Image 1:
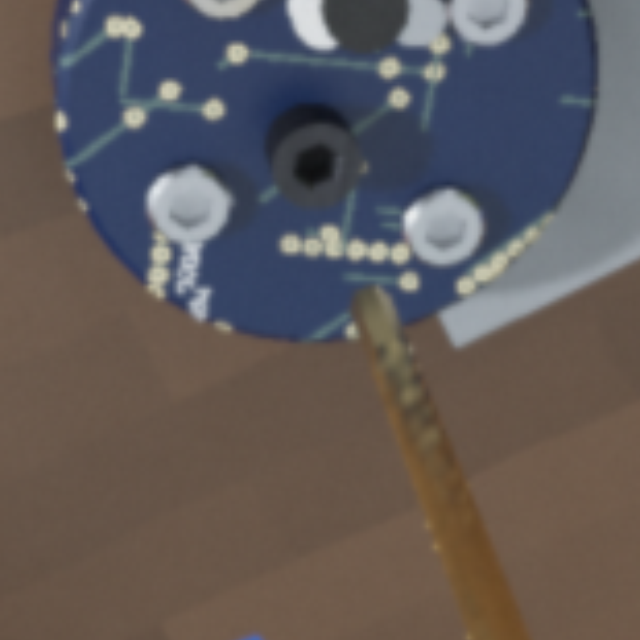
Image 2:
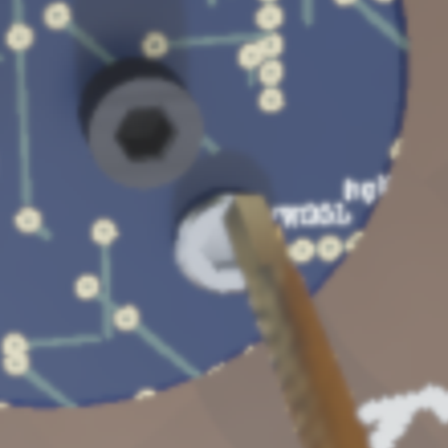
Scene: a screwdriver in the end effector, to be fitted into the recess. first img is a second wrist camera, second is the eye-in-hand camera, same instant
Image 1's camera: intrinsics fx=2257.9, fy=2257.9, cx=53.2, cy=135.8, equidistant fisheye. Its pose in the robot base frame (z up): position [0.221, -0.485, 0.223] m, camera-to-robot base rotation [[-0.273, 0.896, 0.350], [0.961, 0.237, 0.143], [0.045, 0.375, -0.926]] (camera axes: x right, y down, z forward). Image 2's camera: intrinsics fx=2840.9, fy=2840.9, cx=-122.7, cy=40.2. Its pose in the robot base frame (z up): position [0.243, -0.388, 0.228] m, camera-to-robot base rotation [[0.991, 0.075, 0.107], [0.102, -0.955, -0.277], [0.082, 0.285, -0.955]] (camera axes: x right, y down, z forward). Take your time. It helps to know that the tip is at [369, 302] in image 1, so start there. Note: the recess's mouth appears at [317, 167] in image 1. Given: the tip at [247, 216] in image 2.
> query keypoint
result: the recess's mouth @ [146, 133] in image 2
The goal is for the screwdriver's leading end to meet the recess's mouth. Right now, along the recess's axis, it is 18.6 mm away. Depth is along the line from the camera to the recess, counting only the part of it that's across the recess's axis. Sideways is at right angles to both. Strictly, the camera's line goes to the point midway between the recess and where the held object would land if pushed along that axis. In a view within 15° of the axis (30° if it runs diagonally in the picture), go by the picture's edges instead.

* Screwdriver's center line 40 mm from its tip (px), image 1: [479, 586]
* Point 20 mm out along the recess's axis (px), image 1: [361, 279]
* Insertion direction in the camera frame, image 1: [-0.05, -0.38, 0.93]
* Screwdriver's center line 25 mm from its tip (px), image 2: [325, 417]
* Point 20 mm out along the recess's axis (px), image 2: [209, 250]
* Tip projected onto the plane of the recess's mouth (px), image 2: [184, 111]
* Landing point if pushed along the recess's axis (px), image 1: [327, 196]
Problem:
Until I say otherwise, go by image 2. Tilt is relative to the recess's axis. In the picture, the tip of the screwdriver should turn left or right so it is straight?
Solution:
left
